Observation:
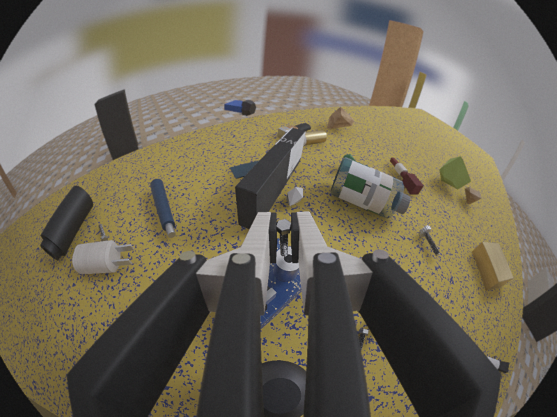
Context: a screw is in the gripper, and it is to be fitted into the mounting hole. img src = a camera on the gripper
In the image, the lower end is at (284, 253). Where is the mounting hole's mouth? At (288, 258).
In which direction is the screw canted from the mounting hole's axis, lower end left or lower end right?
Right
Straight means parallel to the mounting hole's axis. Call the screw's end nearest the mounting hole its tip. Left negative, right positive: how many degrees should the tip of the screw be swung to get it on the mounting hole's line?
-6.5°
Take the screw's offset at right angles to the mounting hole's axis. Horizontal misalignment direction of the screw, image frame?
left
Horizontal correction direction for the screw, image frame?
right
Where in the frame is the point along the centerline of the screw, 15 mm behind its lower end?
(283, 236)
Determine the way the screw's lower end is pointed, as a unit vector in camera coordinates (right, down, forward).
[0.03, 0.70, 0.72]
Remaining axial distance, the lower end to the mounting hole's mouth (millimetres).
3.9 mm
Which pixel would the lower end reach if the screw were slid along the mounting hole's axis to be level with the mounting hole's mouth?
(283, 257)
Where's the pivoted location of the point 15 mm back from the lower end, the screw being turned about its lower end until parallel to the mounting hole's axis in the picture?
(287, 236)
